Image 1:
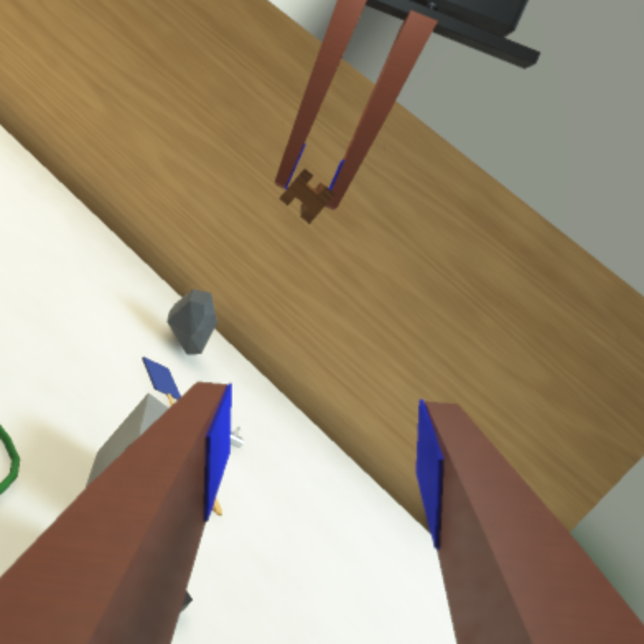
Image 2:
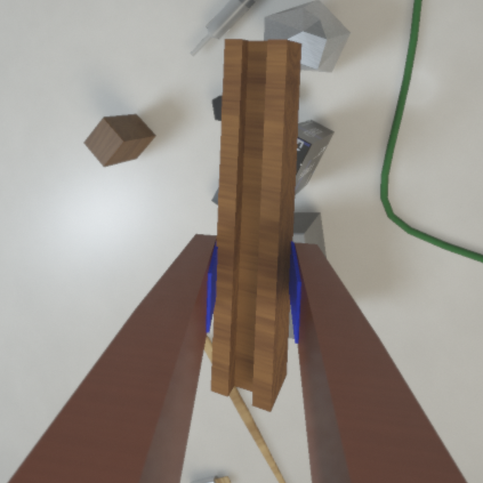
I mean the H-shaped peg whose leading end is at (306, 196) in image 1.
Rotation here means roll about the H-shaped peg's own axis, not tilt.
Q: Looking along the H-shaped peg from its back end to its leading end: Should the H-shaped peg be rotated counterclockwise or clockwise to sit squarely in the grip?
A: clockwise

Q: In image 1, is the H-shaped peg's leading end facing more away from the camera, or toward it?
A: toward
